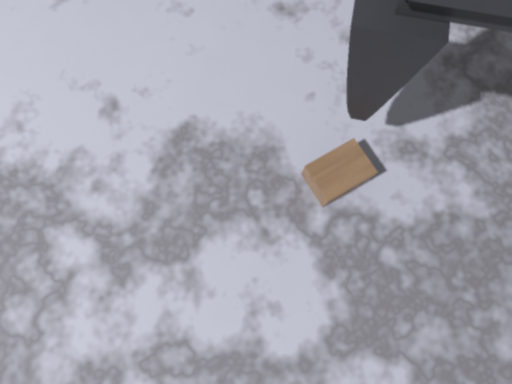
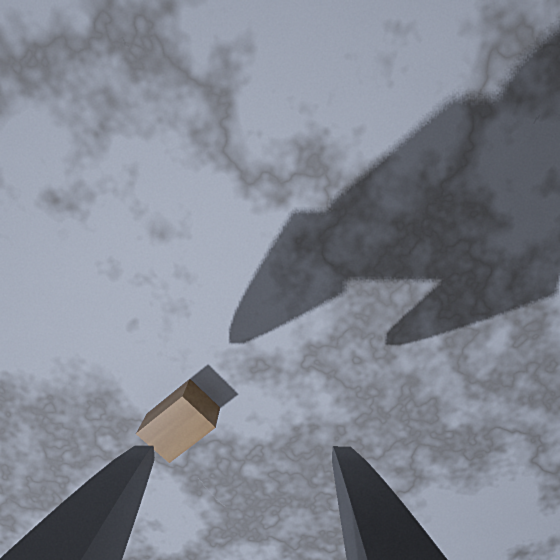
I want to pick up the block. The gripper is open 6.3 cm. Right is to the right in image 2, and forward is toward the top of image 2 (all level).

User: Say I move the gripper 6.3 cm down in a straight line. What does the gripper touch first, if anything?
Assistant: The block
